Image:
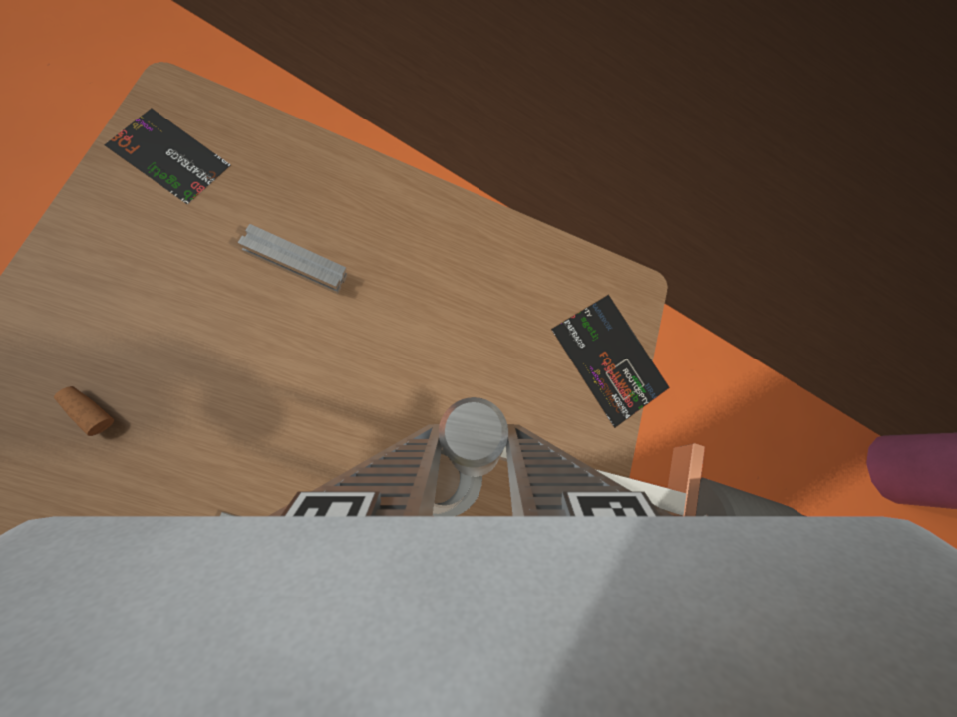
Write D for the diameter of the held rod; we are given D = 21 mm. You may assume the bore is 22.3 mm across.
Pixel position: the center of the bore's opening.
(445,476)
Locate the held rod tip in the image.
(474,450)
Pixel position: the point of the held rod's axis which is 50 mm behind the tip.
(473,433)
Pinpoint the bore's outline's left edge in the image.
(418,476)
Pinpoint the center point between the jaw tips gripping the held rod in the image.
(473,432)
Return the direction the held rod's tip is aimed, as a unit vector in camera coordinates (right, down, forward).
[0.00, 0.31, 0.95]
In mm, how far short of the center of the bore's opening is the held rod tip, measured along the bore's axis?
Can't tell exactly from nearly end-on: probably 0 to 15 mm. A look from the side would help.
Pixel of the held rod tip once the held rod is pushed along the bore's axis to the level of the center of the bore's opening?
(472,451)
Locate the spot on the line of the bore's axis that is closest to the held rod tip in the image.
(446,476)
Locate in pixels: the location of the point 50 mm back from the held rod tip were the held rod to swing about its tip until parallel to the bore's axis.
(511,438)
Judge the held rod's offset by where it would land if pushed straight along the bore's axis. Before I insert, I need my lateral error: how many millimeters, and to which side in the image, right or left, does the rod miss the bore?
11.6 mm, right
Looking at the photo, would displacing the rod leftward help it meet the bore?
Yes
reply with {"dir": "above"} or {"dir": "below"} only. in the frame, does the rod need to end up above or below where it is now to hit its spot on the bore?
{"dir": "below"}
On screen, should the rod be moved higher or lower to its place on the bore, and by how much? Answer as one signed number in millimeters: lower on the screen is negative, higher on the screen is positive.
-10.3 mm
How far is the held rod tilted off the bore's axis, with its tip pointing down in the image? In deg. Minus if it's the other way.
2
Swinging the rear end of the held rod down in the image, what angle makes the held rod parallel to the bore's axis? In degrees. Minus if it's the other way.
2
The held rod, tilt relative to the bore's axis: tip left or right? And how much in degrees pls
right, 14 deg
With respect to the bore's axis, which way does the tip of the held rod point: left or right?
right
